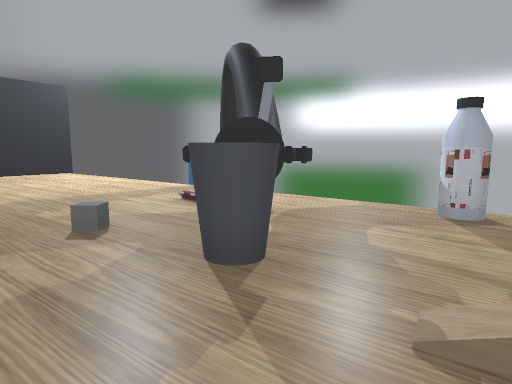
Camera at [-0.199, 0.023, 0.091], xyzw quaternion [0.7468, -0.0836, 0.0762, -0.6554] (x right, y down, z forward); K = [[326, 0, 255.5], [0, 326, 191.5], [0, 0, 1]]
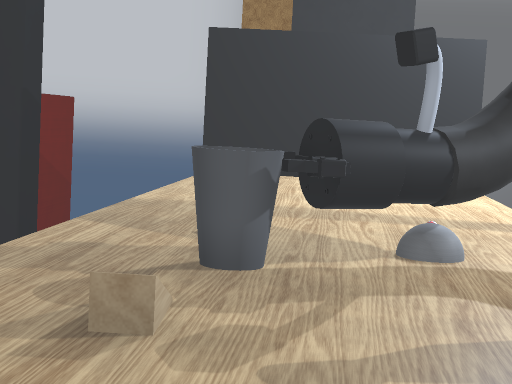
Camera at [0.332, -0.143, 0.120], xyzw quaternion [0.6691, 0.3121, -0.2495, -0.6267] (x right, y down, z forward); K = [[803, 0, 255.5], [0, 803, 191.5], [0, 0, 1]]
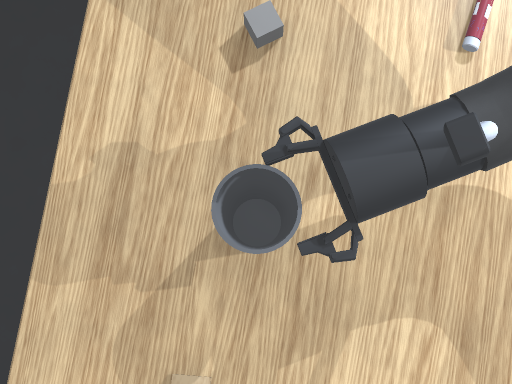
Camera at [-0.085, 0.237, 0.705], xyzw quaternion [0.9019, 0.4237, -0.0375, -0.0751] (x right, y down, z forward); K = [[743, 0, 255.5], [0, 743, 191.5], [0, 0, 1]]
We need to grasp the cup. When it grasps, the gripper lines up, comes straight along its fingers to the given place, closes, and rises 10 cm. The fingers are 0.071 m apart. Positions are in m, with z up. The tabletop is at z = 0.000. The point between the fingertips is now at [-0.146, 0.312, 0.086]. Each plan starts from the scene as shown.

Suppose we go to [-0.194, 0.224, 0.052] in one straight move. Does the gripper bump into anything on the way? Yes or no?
Yes

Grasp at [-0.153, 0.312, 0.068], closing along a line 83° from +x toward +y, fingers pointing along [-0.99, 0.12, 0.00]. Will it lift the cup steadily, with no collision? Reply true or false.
false
